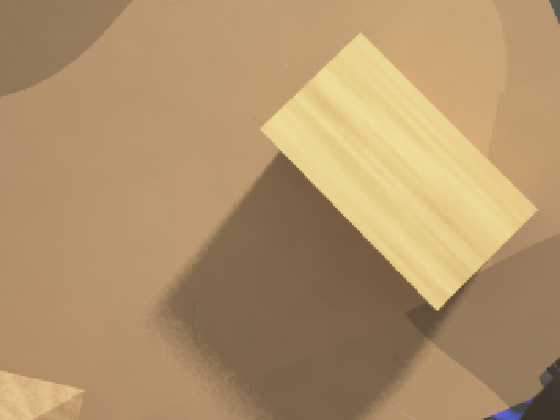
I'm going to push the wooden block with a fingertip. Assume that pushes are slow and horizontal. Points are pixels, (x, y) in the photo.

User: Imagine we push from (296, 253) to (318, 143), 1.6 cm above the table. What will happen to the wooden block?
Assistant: It slides, and turns clockwise by about 20° (seen from above).
